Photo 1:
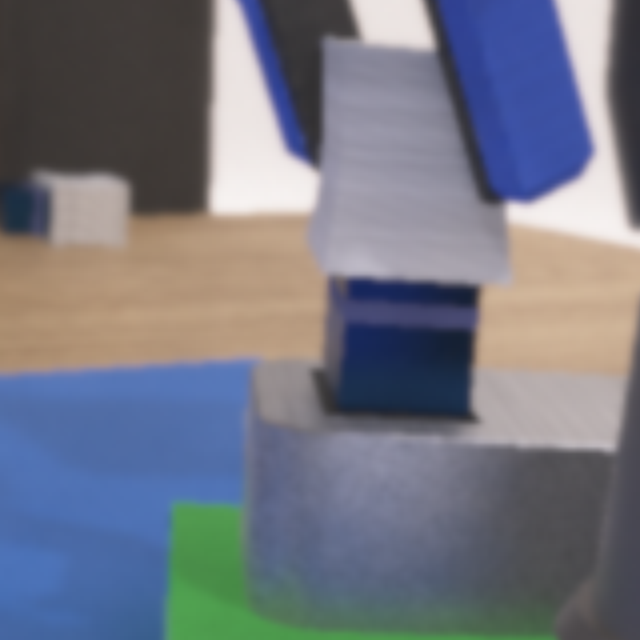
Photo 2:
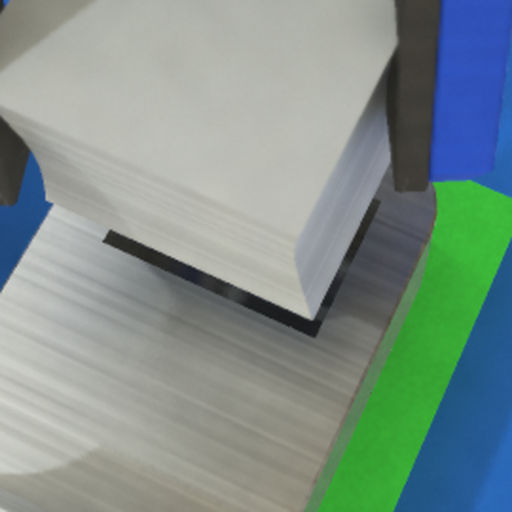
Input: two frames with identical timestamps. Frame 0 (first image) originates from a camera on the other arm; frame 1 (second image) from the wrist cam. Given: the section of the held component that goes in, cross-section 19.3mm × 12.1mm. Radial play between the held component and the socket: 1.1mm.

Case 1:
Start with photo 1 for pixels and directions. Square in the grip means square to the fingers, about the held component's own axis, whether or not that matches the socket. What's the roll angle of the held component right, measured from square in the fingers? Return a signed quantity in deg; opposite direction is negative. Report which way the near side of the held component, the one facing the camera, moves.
-27

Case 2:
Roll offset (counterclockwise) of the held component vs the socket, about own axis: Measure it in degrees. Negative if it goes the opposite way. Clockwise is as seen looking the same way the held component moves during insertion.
0

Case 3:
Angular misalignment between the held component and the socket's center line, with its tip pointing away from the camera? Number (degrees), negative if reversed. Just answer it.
0

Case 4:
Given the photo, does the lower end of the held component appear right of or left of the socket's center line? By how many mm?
Right, 0.1 mm

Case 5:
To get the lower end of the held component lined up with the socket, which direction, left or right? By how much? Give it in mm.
Left, 0.1 mm

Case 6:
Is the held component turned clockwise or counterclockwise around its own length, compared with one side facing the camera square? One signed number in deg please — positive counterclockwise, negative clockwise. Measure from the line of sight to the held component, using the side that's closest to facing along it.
7
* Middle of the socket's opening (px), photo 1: (390, 394)
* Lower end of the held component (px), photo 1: (391, 393)
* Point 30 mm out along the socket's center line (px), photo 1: (417, 79)
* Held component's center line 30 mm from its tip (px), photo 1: (418, 77)
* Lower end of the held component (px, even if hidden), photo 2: (242, 221)
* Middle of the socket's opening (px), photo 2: (243, 221)
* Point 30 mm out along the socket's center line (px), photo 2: (196, 67)
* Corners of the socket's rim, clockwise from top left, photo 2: (176, 112), (381, 201), (315, 338), (102, 242)
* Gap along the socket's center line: 0.2 mm
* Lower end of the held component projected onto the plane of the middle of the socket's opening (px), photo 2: (243, 222)
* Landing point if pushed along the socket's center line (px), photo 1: (391, 394)
